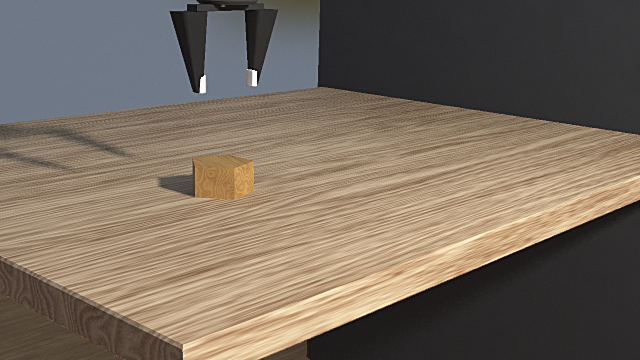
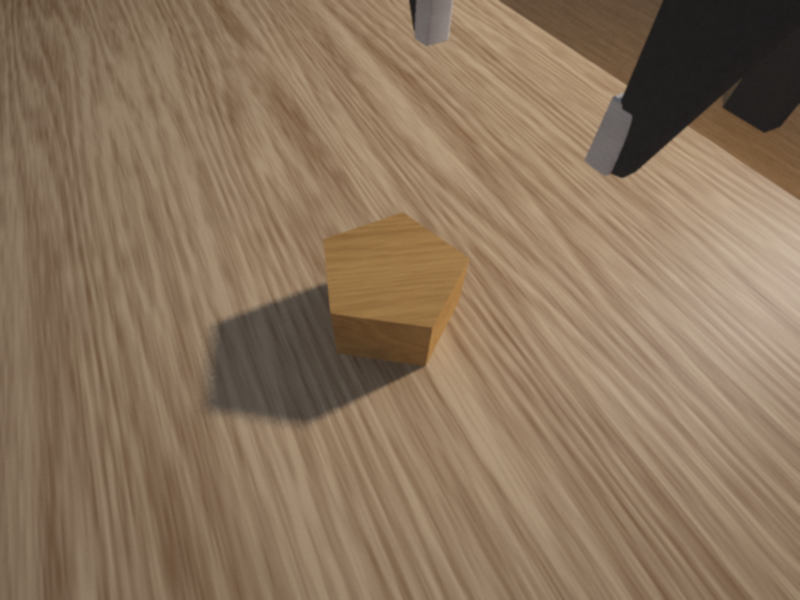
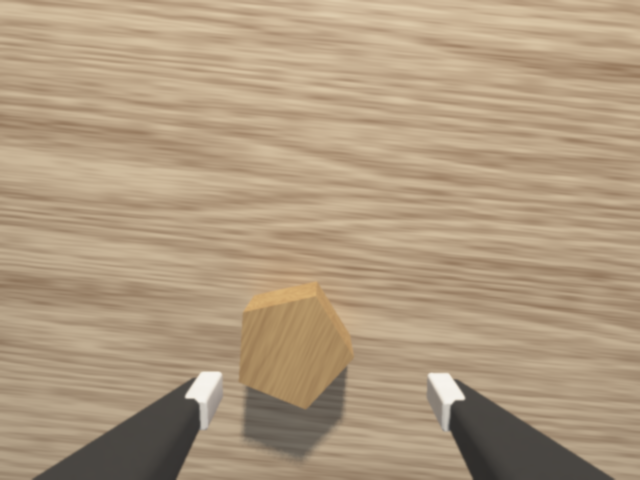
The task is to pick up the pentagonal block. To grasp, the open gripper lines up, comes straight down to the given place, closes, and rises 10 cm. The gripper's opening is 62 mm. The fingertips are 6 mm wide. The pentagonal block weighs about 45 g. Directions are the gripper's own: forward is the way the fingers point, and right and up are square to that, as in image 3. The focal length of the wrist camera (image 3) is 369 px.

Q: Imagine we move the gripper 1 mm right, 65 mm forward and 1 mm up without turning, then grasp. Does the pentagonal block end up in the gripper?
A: No
